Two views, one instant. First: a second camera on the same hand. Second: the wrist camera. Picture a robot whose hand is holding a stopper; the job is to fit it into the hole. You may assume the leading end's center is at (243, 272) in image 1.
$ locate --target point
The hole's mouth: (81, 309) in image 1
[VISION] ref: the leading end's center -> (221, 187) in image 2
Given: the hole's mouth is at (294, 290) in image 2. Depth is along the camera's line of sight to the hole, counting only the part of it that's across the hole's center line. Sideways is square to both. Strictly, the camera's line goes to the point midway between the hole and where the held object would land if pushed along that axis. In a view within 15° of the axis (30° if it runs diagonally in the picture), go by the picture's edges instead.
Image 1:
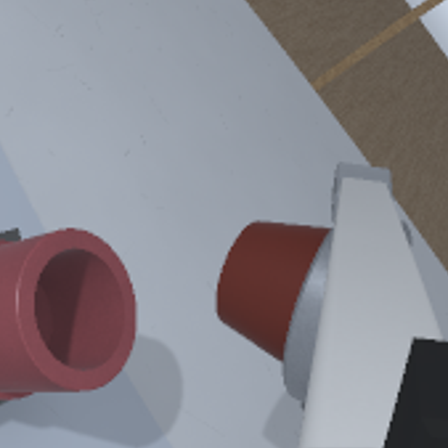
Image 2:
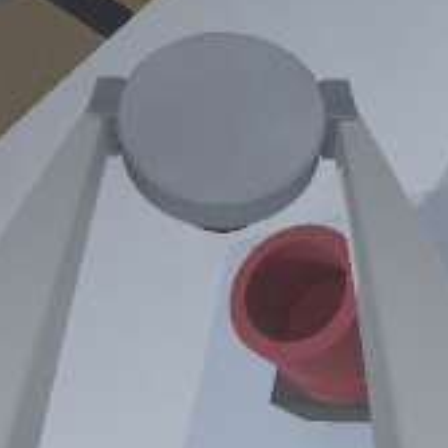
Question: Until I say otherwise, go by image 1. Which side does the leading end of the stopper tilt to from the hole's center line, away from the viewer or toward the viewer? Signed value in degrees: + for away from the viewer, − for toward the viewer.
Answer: -10
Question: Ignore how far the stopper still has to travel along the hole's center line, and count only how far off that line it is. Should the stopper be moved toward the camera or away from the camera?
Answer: toward the camera
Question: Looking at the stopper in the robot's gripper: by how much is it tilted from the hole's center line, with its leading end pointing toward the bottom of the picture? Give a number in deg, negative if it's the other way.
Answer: -27
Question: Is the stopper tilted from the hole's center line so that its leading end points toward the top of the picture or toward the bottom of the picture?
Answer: Up
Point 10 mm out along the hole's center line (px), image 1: (108, 305)
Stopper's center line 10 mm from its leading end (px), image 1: (283, 287)
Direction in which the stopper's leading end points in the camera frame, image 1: [-0.90, -0.31, 0.32]
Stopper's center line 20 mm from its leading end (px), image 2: (221, 141)
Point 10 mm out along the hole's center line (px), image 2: (279, 277)
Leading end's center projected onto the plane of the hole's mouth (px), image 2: (295, 260)
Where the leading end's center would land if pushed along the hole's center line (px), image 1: (104, 294)
